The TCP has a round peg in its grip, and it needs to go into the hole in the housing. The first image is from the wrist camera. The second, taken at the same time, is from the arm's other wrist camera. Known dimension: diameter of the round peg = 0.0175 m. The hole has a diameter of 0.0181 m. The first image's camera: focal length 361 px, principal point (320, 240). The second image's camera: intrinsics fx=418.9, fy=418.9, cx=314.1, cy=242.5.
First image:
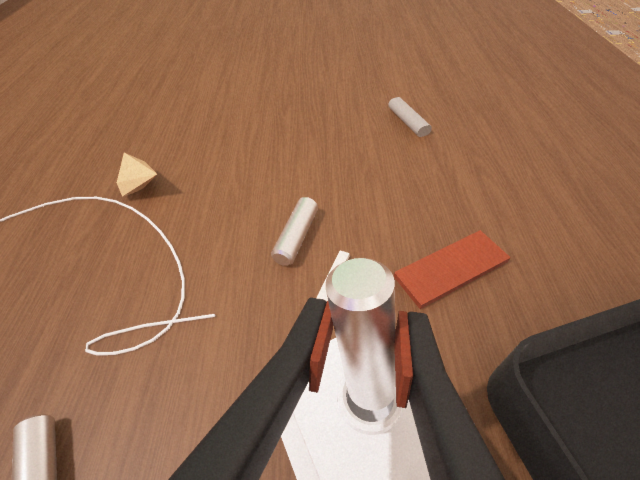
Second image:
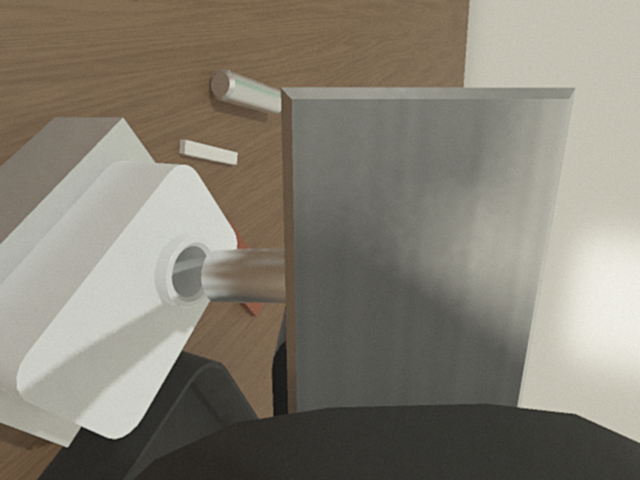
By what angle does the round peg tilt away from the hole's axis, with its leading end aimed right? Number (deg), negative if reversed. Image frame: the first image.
+9
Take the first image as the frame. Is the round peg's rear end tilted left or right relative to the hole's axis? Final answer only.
Left
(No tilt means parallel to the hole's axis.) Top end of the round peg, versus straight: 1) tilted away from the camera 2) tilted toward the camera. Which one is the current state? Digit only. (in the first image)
1
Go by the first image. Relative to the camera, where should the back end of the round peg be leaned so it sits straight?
Toward the camera
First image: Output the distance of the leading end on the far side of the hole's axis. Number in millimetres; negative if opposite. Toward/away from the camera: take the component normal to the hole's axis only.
+0.1
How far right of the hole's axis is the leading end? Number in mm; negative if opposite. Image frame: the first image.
0.0
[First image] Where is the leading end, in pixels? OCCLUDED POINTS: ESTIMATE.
(372, 387)
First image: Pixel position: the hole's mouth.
(370, 394)
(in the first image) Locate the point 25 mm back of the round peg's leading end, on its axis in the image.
(367, 351)
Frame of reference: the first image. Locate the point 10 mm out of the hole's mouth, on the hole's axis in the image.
(372, 386)
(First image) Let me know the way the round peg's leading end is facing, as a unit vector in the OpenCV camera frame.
[0.15, 0.73, 0.66]
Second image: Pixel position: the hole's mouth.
(194, 272)
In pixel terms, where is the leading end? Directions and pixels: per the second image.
(212, 276)
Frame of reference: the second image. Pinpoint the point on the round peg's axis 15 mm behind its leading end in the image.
(251, 275)
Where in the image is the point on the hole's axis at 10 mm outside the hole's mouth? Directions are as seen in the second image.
(217, 277)
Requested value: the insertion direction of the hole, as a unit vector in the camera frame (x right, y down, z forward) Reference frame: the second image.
[-0.90, -0.13, 0.42]
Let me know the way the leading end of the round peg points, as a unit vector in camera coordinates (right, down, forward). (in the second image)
[-0.93, 0.04, 0.36]
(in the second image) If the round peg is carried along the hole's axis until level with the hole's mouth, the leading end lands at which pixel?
(194, 272)
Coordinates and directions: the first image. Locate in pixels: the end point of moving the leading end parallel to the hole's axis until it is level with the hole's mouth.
(370, 394)
